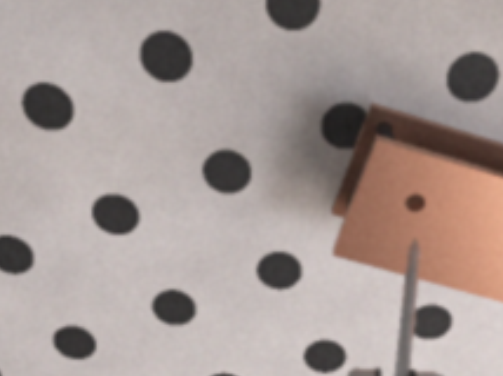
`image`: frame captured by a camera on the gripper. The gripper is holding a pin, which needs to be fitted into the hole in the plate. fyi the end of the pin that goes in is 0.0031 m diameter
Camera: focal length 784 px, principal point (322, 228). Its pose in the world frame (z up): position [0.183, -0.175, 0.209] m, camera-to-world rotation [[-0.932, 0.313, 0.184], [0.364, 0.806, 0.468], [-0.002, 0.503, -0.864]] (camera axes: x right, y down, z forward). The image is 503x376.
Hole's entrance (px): (415, 203)
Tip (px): (415, 238)
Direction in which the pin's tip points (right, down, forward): [0.15, -0.59, 0.79]
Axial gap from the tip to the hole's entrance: 18 mm
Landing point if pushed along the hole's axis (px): (408, 203)

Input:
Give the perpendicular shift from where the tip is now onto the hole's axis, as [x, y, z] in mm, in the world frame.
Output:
[-1.7, 0.8, 0.0]

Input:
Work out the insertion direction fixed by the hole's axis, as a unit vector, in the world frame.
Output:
[0.00, 0.00, -1.00]

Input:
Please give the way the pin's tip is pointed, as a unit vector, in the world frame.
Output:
[-0.18, -0.05, -0.98]

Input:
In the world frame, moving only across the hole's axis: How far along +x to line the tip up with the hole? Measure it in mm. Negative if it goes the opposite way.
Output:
-2

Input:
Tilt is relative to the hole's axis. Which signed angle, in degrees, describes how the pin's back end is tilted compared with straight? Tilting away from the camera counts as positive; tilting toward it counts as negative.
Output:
+4°

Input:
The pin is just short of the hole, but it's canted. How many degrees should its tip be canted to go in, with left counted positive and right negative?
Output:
+10°

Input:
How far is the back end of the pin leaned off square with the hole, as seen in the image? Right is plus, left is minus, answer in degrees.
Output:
-10°

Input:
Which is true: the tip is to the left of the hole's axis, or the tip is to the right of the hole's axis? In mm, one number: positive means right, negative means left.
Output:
-2
